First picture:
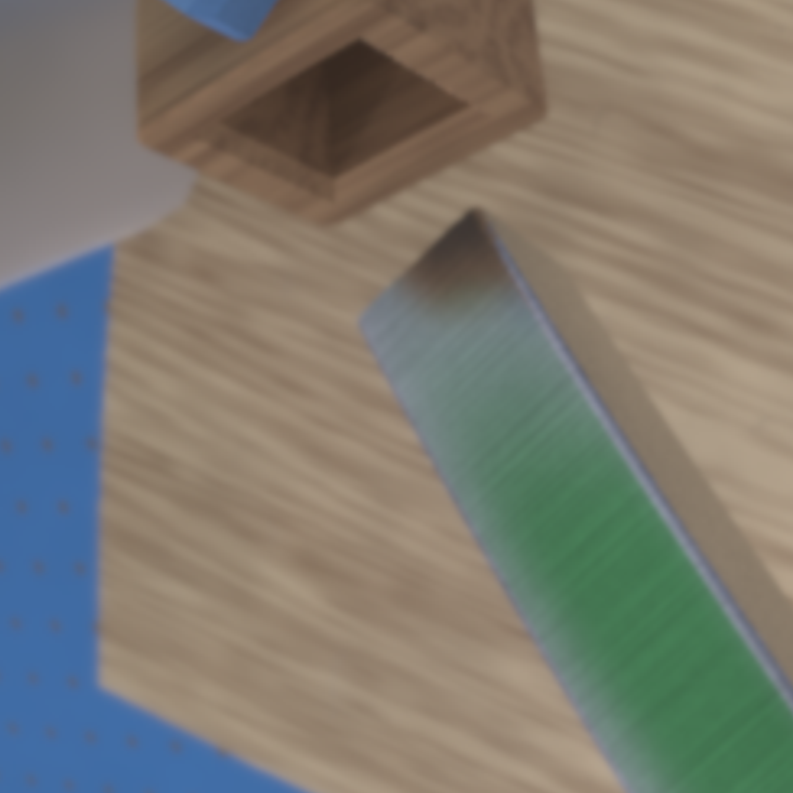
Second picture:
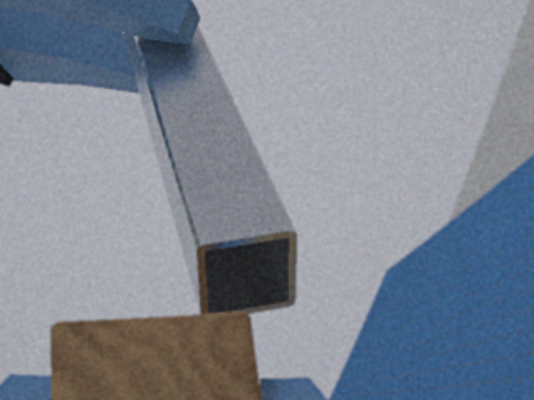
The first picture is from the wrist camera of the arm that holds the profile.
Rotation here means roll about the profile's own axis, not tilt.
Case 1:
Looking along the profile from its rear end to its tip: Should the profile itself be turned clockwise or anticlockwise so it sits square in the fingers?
Clockwise
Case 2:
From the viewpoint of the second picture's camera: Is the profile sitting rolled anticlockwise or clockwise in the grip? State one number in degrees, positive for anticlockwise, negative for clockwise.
-17.7
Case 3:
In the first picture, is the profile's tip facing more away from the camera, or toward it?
Away
